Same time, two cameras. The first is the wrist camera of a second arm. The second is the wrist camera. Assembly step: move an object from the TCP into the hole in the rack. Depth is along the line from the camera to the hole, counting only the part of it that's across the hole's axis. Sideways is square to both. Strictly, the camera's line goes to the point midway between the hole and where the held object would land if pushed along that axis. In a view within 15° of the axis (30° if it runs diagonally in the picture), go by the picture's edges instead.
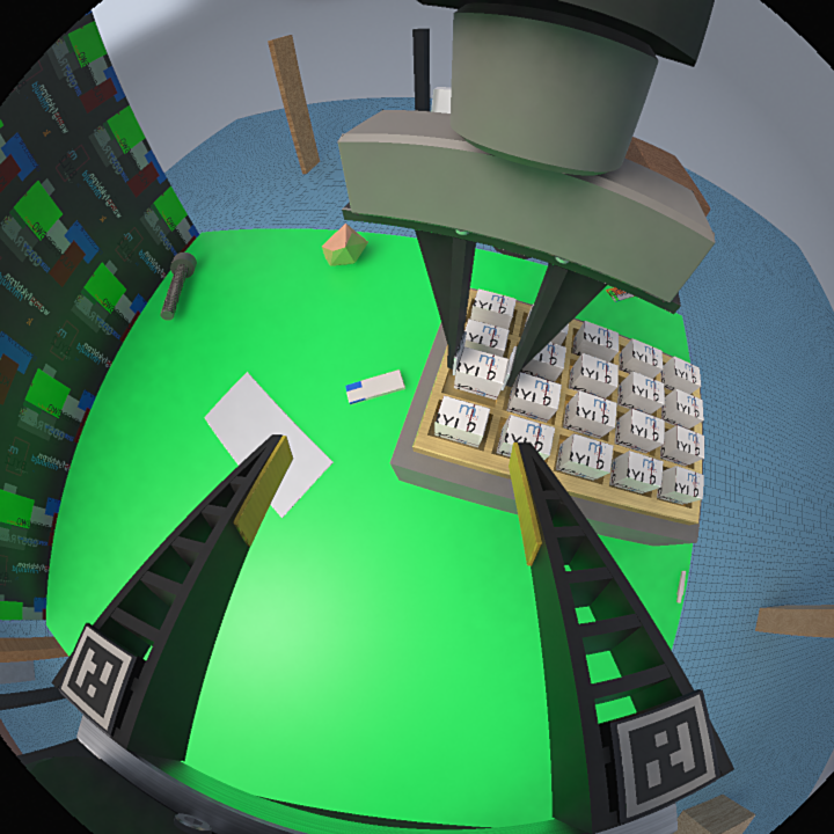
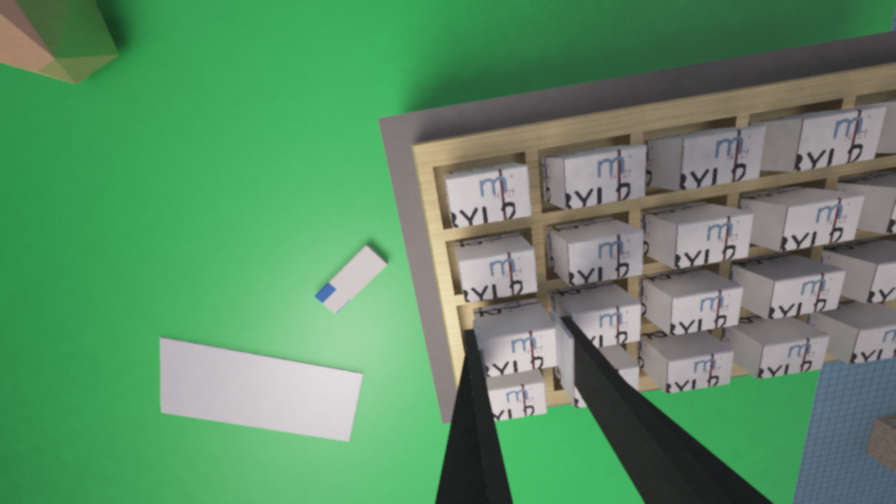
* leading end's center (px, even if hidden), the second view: x=506, y=320
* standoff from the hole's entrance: 0.3 mm

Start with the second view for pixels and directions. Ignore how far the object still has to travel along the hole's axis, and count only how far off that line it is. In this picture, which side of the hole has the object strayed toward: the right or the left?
It has strayed toward the right.
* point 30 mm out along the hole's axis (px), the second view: x=515, y=368

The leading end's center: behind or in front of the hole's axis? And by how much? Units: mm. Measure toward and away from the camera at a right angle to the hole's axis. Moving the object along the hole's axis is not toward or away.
in front, 0.8 mm
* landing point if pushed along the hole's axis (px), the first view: x=478, y=382
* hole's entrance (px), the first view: x=472, y=383
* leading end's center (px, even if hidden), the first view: x=478, y=382
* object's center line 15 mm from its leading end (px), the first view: x=481, y=371
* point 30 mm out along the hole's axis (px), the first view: x=478, y=359
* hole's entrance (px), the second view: x=499, y=323
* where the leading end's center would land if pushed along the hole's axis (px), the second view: x=505, y=319

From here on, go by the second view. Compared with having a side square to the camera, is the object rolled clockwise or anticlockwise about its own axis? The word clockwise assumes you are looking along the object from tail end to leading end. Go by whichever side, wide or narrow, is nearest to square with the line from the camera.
clockwise
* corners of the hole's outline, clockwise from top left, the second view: x=455, y=305, x=536, y=292, x=540, y=341, x=463, y=353
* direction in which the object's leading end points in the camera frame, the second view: [-0.05, -0.32, 0.95]

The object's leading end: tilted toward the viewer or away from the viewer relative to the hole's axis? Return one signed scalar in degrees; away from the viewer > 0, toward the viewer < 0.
-0.7
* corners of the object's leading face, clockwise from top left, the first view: x=461, y=366, x=500, y=377, x=495, y=399, x=455, y=387
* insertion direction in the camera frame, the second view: [-0.04, -0.30, 0.95]
